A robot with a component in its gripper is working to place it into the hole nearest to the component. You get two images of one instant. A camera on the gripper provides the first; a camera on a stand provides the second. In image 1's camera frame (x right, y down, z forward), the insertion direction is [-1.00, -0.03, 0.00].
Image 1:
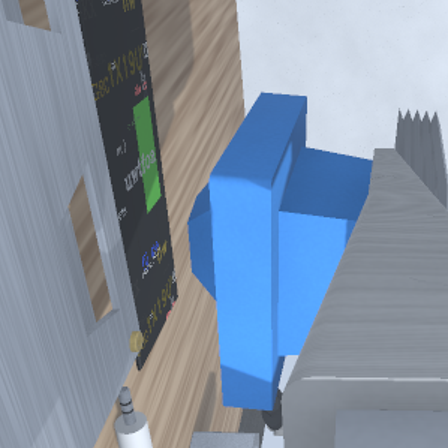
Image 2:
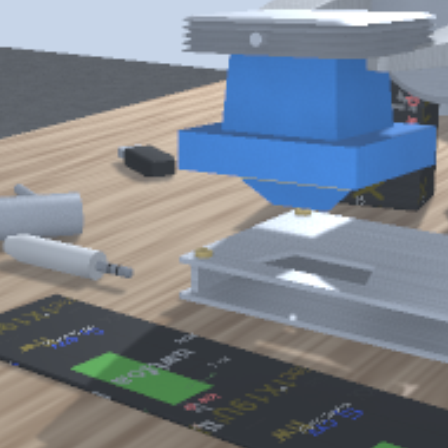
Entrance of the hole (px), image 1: [90, 261]
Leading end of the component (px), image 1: [194, 239]
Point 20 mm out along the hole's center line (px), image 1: [179, 264]
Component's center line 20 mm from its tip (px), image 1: [278, 246]
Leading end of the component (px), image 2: [306, 205]
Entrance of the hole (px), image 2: [319, 264]
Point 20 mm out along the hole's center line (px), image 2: [321, 201]
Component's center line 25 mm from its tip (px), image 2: [308, 121]
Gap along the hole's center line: 20.9 mm
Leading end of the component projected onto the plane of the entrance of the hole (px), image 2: [304, 273]
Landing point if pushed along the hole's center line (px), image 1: [106, 236]

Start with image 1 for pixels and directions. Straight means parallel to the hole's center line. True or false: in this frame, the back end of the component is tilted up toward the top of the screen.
False

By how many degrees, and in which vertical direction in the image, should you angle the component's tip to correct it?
3° down

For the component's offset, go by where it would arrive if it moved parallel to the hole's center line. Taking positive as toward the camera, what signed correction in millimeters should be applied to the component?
+8.3 mm

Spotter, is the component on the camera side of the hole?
No

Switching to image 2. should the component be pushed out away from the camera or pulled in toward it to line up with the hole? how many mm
pushed out away from the camera, 9.2 mm
